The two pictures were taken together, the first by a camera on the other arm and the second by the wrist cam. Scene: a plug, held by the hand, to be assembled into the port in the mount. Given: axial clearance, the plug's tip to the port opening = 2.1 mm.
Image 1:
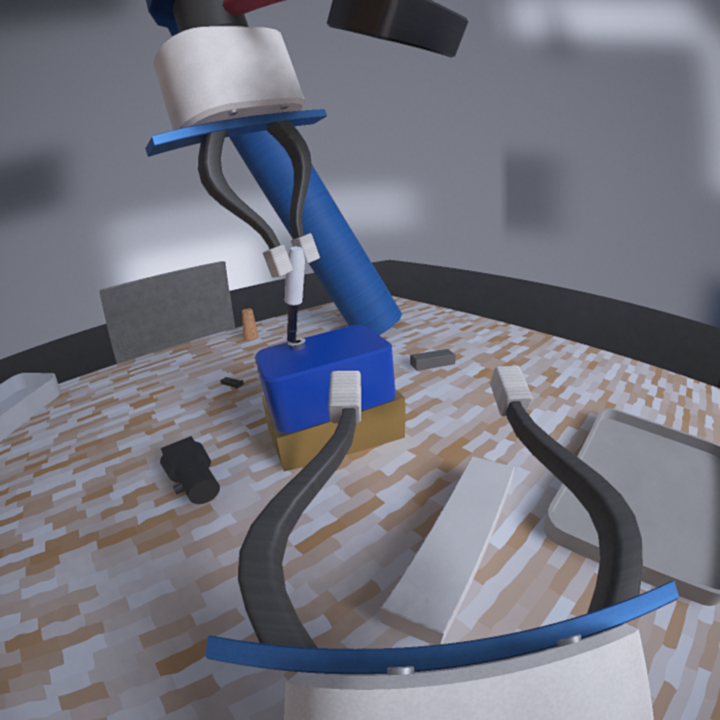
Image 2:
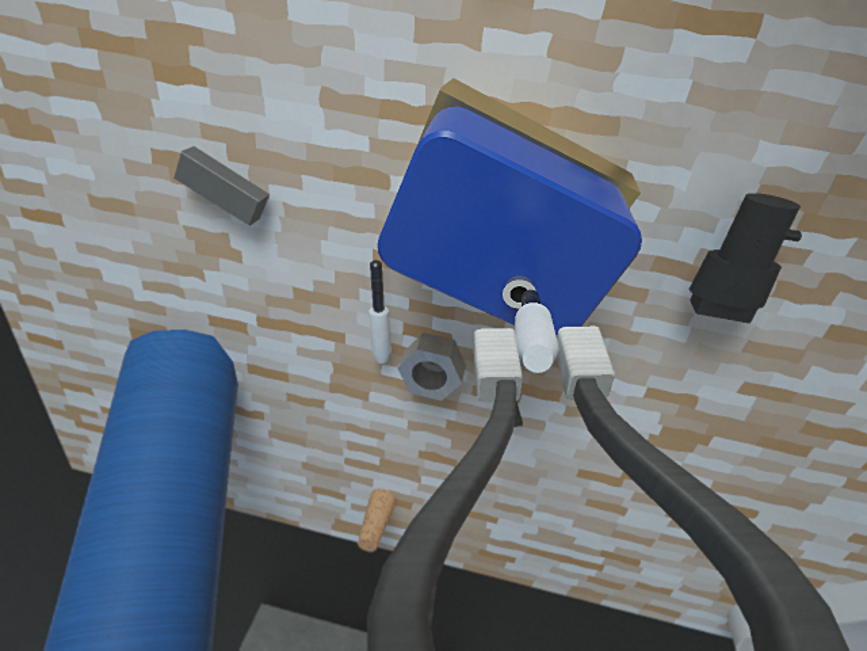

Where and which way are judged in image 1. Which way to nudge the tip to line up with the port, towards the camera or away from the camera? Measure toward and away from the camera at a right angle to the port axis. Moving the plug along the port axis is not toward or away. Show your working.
Image 1: tip at [291, 340], port at [296, 341]
Image 2: tip at [530, 297], port at [519, 294]
Let g be the gap along the axis, d the offset away from image 1's camera, and s the offset to the right in image 1
s ≈ -3.2 mm
In image 1 it looks 1.2 mm out along the axis: 0.94 g + 0.35 d = 1.2
In image 2 it looks 3.9 mm across the axis (right is positive): -0.62 d - 0.78 s = 3.9
Solving: g = 2.1 mm, d = -2.3 mm
=> away

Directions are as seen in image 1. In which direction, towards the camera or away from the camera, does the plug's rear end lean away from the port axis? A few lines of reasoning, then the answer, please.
If it were straight, the plug would be seen about 70° from end-on
It's seen about 56° from end-on
Its rear end leans 70 - 56 = 14° towards the camera, so its tip points away from the camera
=> towards

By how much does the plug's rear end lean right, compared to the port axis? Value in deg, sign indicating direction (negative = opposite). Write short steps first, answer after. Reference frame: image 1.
Tip at [291, 340]
50 mm back along its center line: [295, 270]
If it were straight, that would be at [277, 266]
The difference has a component of 16.3 px right
At about 1.66 px/mm, that's 16.3 / 1.66 = 9.8 mm
Its rear end leans asin(9.8 / 50) = 11° that way, so its tip points left
=> 11

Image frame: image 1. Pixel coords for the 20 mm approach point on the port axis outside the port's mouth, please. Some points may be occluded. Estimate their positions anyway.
[291, 313]

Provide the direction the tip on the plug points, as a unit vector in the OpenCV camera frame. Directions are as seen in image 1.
[-0.14, 0.80, 0.59]

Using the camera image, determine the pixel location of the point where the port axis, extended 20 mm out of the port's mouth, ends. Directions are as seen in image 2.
[519, 326]

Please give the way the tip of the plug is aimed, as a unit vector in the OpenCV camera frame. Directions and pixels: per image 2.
[0.14, -0.26, 0.95]

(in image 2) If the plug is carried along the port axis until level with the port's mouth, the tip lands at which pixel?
[530, 294]

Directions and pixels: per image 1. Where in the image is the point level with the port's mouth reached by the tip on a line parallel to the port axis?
[292, 343]
